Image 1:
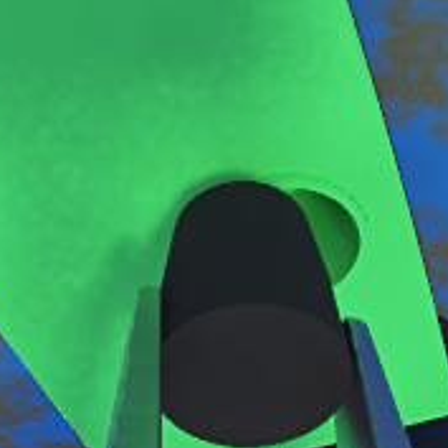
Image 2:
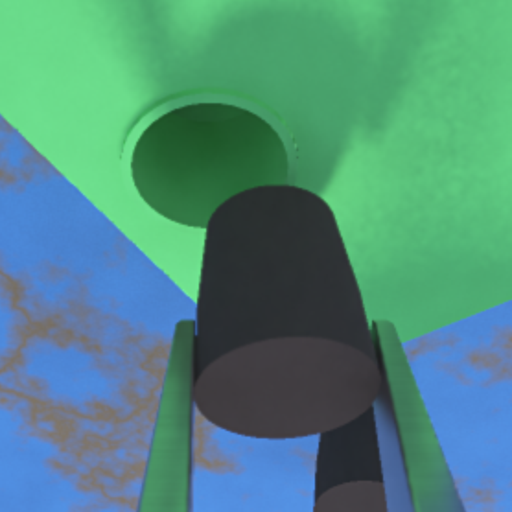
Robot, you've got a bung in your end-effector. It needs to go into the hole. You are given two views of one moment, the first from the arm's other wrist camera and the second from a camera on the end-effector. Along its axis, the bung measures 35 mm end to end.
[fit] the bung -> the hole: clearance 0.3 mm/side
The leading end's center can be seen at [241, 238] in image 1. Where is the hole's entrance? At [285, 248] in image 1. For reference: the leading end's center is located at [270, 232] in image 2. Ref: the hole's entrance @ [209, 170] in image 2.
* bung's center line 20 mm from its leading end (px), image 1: [247, 312]
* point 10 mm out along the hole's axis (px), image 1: [290, 284]
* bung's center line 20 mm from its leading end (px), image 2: [279, 317]
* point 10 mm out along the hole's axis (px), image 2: [210, 205]
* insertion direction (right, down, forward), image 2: [-0.01, -0.77, 0.64]
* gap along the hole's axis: 8.9 mm
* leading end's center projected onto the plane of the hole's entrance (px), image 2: [268, 201]
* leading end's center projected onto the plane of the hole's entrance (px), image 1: [239, 207]

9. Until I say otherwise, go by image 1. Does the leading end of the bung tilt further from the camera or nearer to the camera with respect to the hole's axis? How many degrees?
4° further

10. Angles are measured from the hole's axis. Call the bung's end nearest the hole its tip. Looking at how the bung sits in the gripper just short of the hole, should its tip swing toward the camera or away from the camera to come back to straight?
Its tip should swing 4° toward the camera.

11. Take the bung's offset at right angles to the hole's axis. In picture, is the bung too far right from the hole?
No

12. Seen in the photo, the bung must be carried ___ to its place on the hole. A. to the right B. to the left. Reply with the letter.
A

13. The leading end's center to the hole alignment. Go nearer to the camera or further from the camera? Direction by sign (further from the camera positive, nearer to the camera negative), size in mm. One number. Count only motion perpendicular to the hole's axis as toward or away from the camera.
11.3

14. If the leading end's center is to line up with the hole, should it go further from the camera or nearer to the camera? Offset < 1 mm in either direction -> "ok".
further
